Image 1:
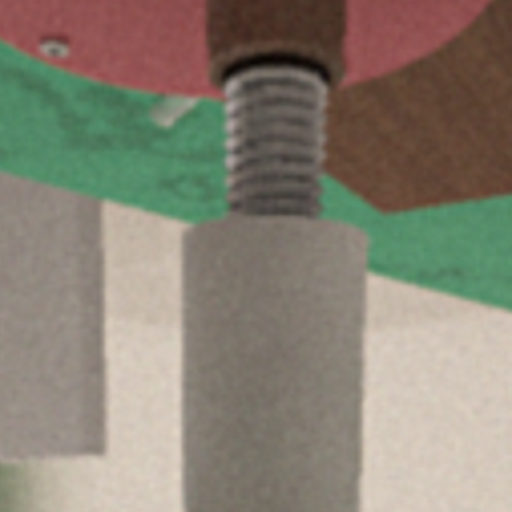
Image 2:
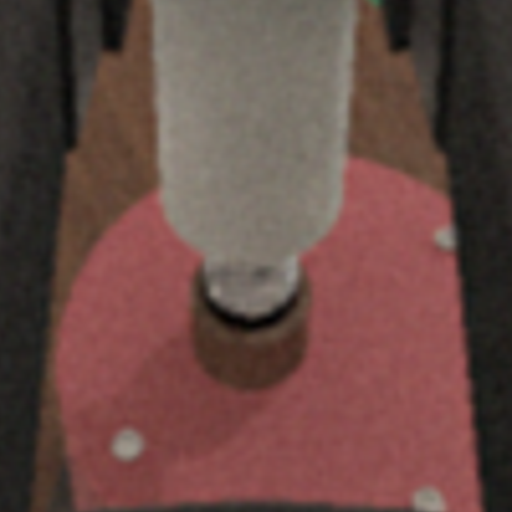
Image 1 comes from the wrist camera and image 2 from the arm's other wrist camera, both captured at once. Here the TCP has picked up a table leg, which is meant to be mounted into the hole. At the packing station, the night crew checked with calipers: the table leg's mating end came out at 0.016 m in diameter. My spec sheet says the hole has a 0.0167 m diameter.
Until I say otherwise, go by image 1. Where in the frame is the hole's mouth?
x=276, y=77

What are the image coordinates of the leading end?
x=275, y=86

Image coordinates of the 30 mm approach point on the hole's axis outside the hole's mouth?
x=274, y=285

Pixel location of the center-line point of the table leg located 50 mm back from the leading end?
x=272, y=422

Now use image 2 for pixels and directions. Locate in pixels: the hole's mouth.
x=250, y=288

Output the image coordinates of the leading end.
x=250, y=277

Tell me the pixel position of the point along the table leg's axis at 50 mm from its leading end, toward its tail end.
x=253, y=62

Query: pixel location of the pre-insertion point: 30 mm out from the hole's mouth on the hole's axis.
x=251, y=173

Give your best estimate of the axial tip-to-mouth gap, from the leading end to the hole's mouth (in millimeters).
0.4 mm

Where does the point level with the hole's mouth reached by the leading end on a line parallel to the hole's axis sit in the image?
x=250, y=278

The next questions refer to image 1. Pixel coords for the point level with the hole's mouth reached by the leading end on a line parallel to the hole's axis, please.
x=275, y=83

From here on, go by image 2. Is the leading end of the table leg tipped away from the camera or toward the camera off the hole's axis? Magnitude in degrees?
toward, 2.1°

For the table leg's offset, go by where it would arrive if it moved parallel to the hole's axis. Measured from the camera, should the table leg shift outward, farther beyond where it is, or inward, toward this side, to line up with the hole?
Inward

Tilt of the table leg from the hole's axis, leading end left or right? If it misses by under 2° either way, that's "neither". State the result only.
neither

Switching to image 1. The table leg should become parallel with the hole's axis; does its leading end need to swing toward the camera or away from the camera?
away
